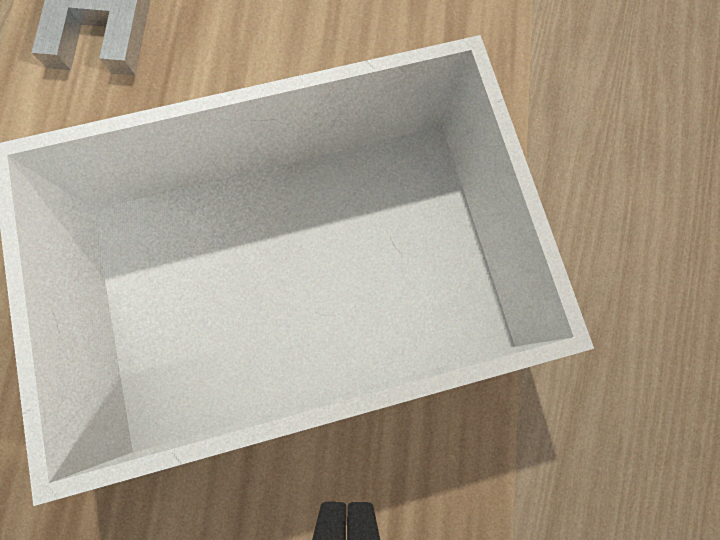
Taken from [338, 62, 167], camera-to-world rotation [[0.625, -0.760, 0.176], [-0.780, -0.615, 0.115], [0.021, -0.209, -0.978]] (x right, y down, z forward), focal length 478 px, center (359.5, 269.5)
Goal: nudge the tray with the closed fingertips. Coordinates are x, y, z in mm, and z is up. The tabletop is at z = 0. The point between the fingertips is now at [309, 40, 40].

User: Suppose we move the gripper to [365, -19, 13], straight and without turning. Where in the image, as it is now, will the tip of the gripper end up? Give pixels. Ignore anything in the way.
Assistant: [611, 471]

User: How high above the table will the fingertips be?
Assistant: 13 mm

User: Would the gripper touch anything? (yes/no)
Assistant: no

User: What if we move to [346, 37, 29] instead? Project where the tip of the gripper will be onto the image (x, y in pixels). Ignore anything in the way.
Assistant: [436, 406]

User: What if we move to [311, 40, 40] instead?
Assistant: [349, 518]
